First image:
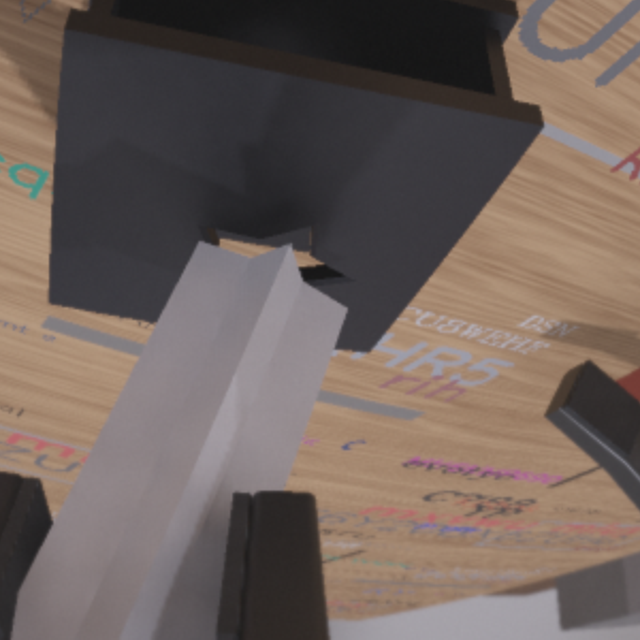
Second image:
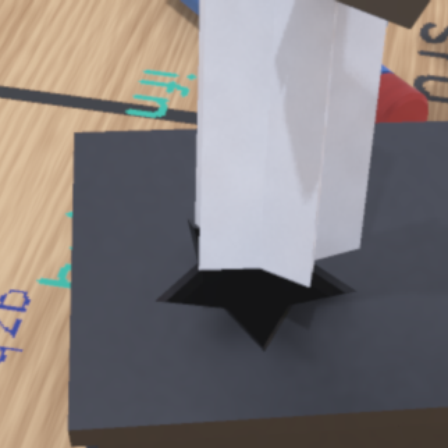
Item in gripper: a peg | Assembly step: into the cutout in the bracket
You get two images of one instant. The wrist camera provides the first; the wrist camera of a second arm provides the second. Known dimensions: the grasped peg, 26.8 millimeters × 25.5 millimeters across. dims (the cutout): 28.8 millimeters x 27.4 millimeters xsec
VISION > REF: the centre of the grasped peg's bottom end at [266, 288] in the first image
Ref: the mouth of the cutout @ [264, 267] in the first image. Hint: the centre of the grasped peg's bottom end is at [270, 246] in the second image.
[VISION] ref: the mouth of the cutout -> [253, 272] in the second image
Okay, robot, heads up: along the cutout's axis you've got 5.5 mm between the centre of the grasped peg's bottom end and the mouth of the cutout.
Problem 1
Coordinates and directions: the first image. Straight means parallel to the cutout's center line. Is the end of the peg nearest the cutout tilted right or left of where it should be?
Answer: right

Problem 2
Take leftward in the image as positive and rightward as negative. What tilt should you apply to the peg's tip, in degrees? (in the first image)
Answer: 17°

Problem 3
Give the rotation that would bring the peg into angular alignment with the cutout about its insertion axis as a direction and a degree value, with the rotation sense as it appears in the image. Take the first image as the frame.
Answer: clockwise 17 deg

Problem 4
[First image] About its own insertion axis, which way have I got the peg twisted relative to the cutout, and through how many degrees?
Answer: Counterclockwise, through 17 degrees.

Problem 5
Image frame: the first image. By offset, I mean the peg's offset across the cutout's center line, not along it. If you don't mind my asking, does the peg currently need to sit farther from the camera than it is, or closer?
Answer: farther

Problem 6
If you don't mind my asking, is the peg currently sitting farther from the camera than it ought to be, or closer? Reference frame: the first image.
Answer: closer

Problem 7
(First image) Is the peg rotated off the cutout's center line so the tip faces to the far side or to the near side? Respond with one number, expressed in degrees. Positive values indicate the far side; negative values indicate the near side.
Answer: 7

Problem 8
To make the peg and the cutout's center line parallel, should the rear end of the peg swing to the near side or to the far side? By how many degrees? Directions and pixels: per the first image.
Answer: far side, 7°

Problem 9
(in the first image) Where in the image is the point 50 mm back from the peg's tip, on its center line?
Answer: [150, 554]

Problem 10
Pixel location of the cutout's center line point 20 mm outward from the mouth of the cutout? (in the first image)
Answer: [260, 372]

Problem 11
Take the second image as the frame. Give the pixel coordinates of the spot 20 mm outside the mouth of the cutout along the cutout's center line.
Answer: [257, 173]

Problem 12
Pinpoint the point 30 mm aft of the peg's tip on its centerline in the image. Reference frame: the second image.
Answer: [283, 49]

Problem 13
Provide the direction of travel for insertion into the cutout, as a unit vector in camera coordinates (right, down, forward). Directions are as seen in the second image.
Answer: [-0.05, 0.62, 0.79]

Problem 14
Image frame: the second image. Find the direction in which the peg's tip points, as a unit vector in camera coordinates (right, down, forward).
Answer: [-0.07, 0.83, 0.55]

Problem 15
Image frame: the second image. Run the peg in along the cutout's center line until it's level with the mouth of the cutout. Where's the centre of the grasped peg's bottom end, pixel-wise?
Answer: [269, 272]

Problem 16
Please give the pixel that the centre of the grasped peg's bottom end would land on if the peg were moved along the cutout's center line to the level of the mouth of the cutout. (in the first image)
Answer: [268, 260]

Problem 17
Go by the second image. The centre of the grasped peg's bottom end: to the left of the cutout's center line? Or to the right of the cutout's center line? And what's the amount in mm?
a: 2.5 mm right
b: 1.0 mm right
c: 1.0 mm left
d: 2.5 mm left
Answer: a

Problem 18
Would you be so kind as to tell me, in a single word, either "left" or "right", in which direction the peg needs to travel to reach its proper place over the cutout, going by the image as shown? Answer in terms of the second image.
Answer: left
